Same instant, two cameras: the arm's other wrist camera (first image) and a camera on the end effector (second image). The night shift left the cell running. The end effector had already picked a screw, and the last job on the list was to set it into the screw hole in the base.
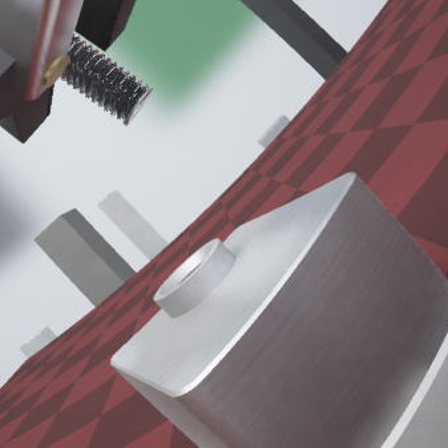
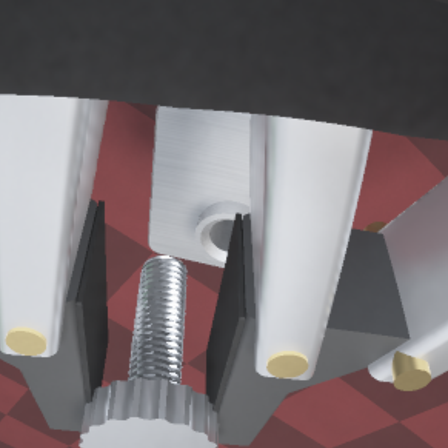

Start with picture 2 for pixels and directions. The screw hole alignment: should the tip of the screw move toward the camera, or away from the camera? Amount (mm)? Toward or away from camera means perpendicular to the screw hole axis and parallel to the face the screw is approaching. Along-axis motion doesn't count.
12 mm away
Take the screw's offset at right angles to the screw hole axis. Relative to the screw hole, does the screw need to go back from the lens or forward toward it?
Back from the lens, 12 mm.
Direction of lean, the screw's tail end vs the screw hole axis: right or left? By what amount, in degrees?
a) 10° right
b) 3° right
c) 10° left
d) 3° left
a
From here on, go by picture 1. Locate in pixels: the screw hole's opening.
[186, 269]
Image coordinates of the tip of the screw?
[140, 107]
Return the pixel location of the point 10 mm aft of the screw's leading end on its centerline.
[91, 73]
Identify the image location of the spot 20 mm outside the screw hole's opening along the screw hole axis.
[110, 190]
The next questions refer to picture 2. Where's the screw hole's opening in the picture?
[229, 241]
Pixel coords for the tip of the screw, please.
[164, 270]
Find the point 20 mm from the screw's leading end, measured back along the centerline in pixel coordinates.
[155, 366]
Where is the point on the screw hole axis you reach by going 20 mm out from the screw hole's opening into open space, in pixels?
[212, 307]
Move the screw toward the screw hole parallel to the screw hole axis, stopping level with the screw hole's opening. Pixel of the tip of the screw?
[194, 185]
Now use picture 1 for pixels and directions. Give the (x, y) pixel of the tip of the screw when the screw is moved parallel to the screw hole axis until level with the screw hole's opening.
[250, 219]
